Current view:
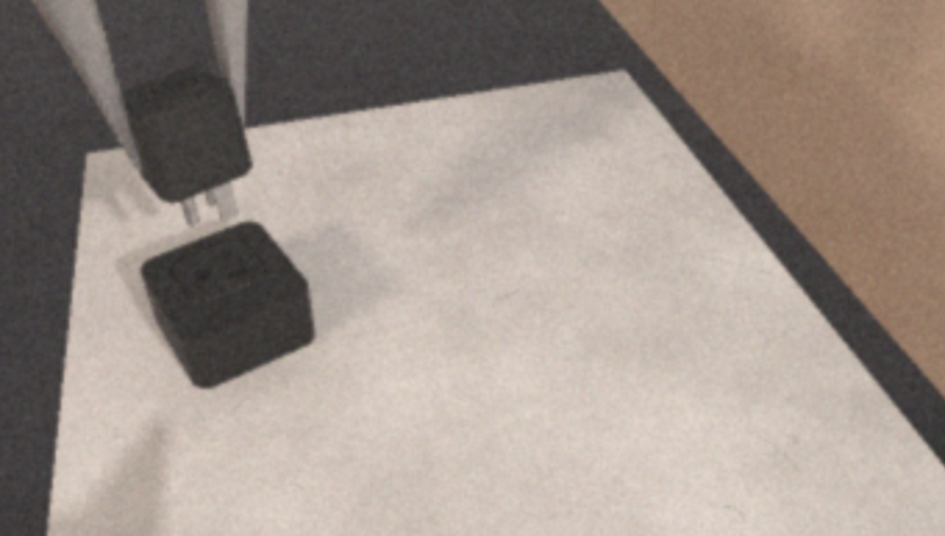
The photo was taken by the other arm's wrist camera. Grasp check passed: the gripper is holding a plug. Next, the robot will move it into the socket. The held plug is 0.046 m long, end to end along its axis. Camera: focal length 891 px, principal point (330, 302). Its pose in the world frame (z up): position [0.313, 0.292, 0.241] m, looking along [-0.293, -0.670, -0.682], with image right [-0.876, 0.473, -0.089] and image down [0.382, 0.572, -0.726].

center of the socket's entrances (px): (218, 268)
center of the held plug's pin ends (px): (209, 216)
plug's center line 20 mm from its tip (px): (194, 164)
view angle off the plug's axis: 61 degrees
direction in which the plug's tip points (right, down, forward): [0.18, 0.79, 0.59]
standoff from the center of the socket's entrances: 33.6 mm
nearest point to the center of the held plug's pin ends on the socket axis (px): (201, 196)
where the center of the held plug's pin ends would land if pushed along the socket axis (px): (226, 289)
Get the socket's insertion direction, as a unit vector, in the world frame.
[0.00, 0.00, -1.00]
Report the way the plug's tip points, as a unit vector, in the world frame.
[-0.02, 0.14, -0.99]
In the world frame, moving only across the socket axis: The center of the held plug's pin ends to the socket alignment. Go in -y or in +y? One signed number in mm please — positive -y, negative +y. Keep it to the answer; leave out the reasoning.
+12.3
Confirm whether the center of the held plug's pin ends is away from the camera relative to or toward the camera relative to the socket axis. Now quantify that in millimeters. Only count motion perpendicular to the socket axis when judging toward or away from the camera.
12.4 mm toward
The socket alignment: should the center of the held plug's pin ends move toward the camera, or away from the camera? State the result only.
away
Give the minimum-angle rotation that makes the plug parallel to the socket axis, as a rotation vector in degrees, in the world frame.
[-8, -1, 0]
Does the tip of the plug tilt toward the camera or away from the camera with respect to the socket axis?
toward
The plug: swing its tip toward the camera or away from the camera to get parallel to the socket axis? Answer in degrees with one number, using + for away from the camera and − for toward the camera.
+7
